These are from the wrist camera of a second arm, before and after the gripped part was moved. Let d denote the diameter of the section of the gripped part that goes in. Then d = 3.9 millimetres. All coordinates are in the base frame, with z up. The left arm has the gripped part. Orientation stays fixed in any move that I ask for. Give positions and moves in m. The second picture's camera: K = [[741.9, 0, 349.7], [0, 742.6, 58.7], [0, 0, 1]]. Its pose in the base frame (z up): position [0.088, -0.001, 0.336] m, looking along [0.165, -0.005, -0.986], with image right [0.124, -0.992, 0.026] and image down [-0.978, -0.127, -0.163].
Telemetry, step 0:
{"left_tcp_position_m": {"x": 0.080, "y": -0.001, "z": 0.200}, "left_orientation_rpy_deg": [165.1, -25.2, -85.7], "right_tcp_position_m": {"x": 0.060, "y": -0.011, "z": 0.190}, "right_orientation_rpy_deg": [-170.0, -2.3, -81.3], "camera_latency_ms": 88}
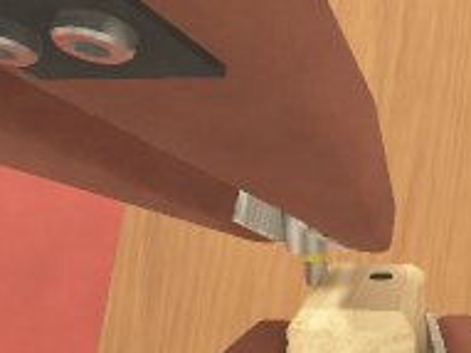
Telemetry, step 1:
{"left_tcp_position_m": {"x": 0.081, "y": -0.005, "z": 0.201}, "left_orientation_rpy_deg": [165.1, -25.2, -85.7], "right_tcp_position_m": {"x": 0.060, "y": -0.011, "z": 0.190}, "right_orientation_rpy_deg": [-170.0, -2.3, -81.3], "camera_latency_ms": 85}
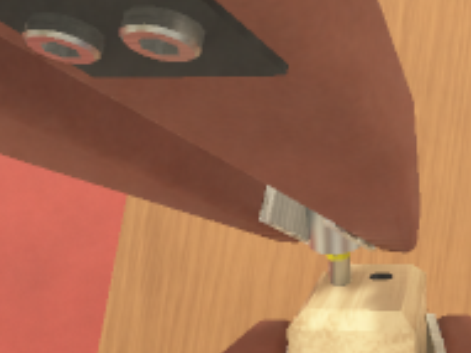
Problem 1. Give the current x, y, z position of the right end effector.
{"x": 0.060, "y": -0.011, "z": 0.190}

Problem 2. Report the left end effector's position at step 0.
{"x": 0.080, "y": -0.001, "z": 0.200}
